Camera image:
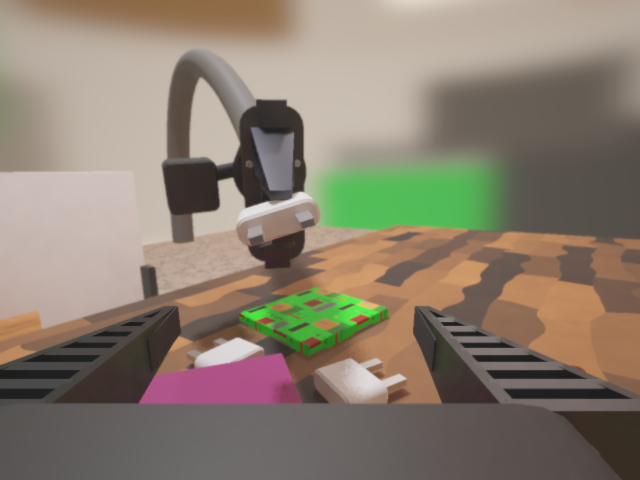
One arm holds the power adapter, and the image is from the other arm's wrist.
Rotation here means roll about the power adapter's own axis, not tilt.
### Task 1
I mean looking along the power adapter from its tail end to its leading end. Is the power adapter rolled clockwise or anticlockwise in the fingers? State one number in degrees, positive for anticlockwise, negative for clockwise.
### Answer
-15
